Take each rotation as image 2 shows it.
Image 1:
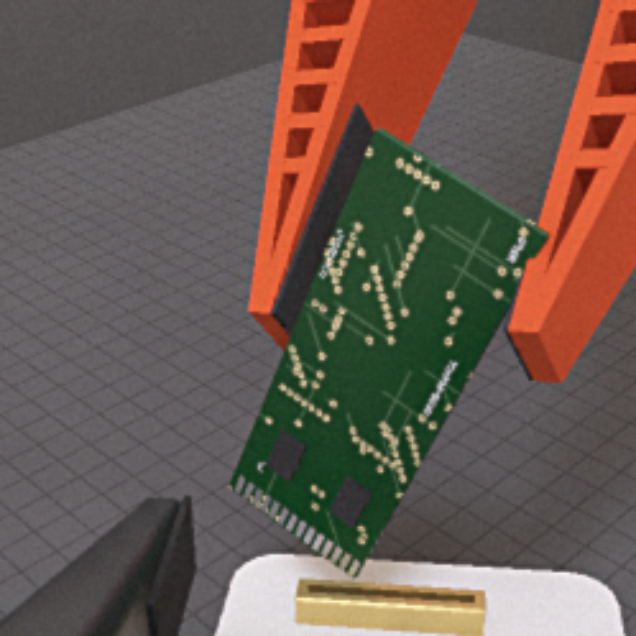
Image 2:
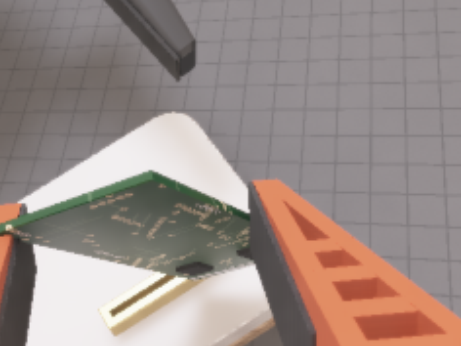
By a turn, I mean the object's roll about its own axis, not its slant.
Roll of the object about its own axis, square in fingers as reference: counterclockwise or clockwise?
Counterclockwise

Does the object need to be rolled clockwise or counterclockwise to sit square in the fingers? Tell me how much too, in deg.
4° clockwise
